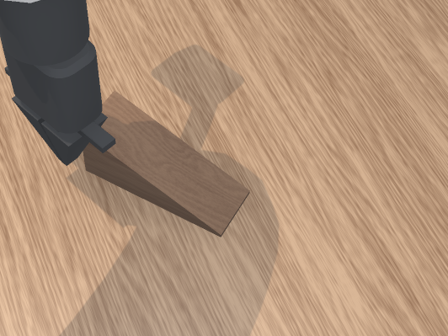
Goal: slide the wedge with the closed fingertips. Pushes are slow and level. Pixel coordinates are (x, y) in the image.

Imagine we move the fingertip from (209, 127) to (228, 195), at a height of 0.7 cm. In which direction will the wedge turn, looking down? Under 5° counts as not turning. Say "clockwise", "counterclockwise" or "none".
clockwise
